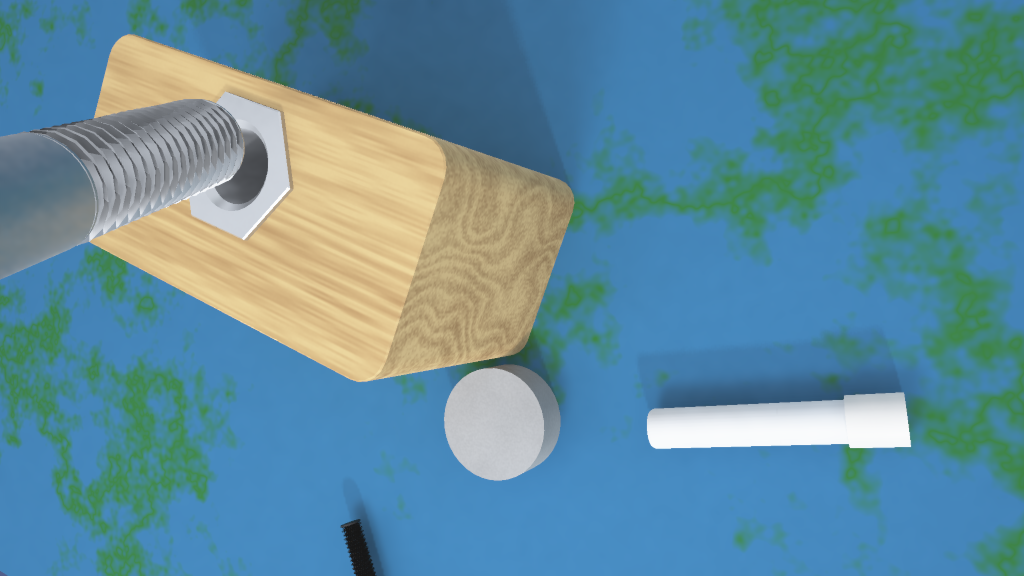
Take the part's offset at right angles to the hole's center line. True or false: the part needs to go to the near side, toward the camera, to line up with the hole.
False
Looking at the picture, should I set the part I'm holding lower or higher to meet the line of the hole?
lower
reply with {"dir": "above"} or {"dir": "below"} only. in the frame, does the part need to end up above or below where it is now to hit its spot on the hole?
{"dir": "below"}
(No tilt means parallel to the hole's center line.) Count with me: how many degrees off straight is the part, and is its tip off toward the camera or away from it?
22.6 degrees, away from the camera.
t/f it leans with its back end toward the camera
true
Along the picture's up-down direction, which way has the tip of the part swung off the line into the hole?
Upward
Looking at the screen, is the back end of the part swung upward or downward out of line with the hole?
downward
